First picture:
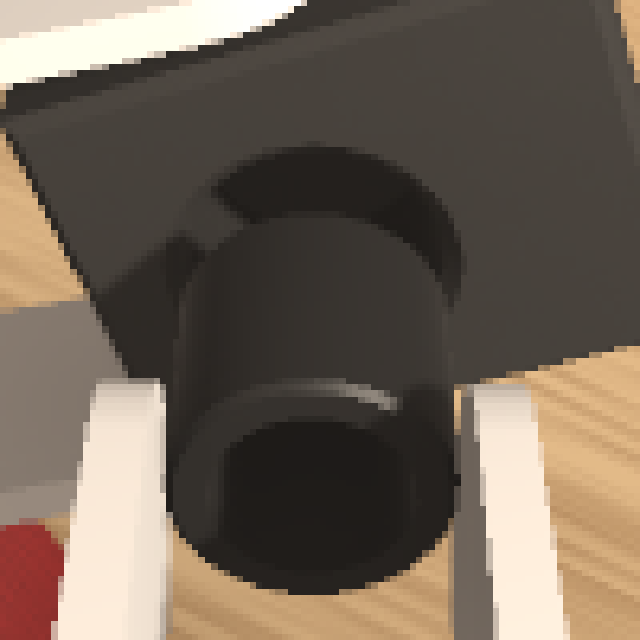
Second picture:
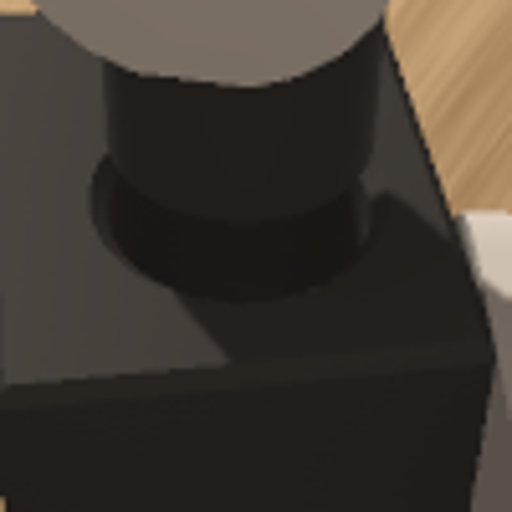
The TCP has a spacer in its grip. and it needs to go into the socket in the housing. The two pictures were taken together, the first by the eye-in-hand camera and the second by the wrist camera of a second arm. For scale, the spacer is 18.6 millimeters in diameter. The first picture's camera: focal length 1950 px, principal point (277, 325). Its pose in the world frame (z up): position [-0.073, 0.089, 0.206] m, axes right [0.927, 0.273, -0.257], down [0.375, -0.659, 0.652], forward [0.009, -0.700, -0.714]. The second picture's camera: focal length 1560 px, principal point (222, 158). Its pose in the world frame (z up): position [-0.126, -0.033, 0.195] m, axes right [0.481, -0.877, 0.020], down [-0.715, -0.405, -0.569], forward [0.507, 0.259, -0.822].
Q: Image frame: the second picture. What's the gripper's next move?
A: It's lined up and straight, so slide it straight in.
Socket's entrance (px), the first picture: (313, 270)
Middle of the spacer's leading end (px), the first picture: (313, 322)
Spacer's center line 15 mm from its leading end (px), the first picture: (311, 469)
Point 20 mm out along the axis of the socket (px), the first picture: (311, 458)
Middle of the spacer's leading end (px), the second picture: (240, 129)
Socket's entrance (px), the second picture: (239, 194)
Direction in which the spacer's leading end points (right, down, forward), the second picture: [-0.01, 0.75, 0.66]
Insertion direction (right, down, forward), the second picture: [-0.01, 0.75, 0.66]
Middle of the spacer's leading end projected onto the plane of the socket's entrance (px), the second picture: (239, 194)
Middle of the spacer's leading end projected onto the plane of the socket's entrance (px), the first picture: (313, 270)
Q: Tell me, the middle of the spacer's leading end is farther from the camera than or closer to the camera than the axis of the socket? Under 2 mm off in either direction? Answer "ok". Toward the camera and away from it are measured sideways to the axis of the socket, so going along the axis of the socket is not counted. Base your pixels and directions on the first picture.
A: ok
